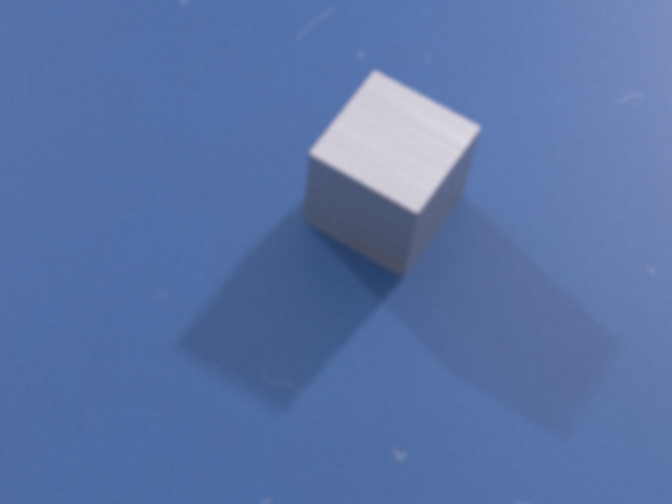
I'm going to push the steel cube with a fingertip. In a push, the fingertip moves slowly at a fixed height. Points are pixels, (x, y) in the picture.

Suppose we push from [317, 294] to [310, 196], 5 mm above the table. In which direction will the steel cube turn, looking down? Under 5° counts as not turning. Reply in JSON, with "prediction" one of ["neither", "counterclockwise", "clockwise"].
{"prediction": "clockwise"}
